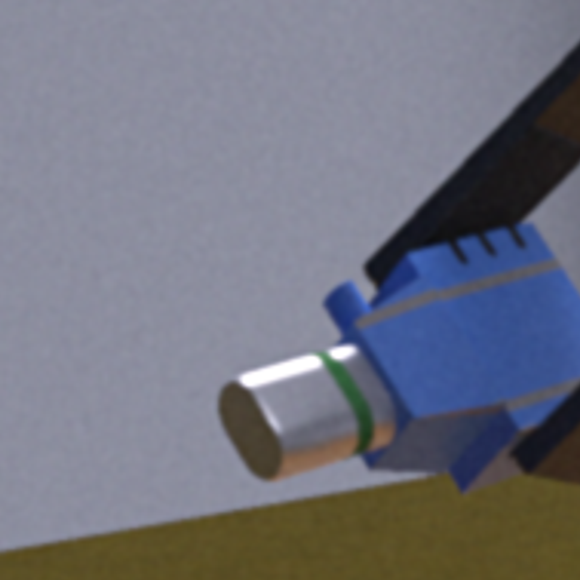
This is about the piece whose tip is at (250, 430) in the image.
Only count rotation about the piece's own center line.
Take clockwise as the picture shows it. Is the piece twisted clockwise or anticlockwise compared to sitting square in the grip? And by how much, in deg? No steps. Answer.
clockwise, 8°
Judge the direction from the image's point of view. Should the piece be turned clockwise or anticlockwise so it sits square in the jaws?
anticlockwise
